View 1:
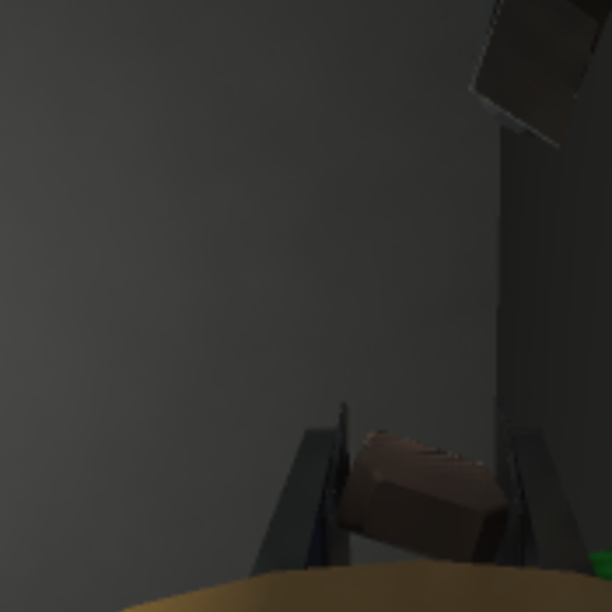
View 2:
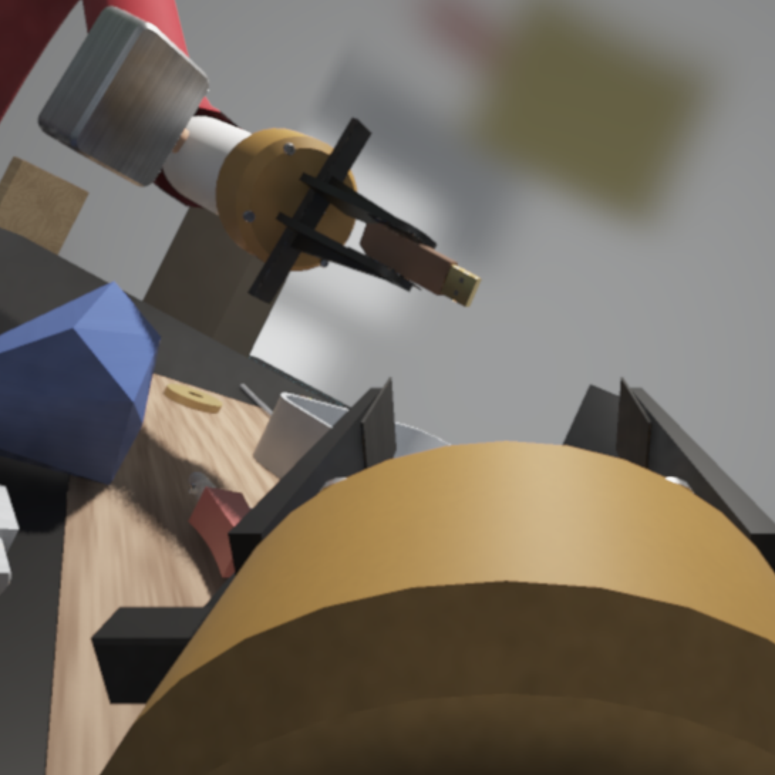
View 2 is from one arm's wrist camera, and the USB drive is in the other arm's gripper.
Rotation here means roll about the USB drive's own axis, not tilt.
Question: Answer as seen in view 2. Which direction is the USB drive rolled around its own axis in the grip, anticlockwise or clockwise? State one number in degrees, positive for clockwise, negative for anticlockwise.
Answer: -18.5
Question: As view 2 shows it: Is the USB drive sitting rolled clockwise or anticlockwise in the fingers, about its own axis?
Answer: Anticlockwise
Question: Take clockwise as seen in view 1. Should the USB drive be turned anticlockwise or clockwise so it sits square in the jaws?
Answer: Anticlockwise
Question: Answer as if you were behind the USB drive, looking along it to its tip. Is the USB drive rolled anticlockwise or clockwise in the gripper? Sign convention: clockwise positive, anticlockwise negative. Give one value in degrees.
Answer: 18.5
